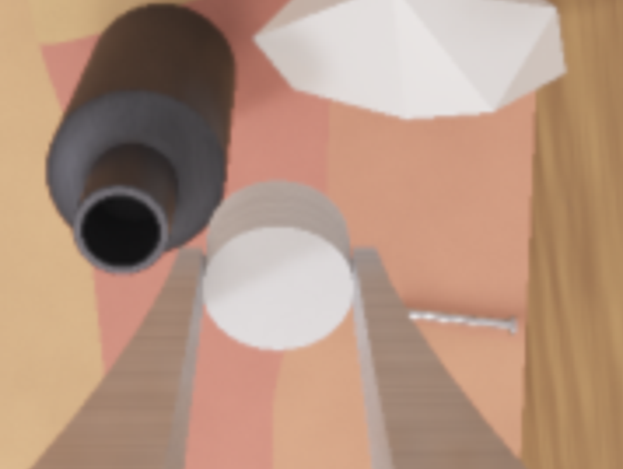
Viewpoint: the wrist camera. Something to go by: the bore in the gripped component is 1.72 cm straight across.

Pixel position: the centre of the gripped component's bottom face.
[278, 239]
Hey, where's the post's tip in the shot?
[120, 231]
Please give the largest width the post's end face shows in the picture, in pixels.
99
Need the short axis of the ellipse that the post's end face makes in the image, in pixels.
89
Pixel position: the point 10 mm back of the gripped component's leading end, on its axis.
[278, 283]
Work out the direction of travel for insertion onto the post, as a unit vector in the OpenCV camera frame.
[0.00, -0.28, 0.96]
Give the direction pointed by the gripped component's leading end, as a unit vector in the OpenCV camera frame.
[0.00, -0.43, 0.90]
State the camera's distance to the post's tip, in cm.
21.4 cm
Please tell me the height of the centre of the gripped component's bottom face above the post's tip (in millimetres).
25.9
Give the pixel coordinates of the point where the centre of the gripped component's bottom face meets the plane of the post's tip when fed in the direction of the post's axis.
[278, 168]
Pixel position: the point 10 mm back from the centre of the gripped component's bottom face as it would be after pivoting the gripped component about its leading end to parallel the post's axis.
[278, 272]
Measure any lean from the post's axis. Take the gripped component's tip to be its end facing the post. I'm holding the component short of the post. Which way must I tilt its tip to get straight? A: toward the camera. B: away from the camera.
B
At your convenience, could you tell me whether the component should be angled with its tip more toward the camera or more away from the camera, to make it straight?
Away
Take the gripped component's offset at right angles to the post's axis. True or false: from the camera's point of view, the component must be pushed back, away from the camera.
True
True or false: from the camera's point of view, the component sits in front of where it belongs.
True
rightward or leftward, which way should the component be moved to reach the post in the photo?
leftward
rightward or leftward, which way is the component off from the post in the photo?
rightward
